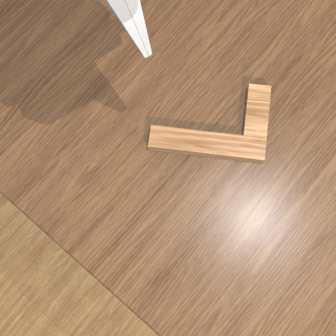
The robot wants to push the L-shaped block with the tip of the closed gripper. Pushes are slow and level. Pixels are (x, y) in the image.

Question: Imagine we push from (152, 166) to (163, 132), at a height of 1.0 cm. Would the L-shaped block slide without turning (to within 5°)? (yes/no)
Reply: no
